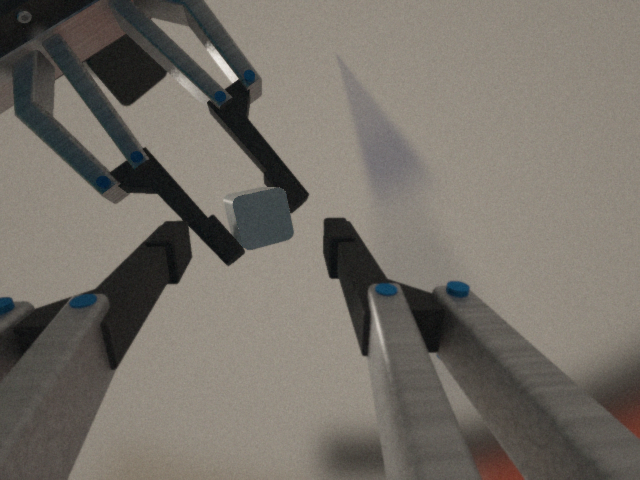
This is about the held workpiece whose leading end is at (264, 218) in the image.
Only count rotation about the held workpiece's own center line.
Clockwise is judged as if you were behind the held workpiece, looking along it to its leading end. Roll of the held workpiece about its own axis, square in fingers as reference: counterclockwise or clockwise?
Counterclockwise
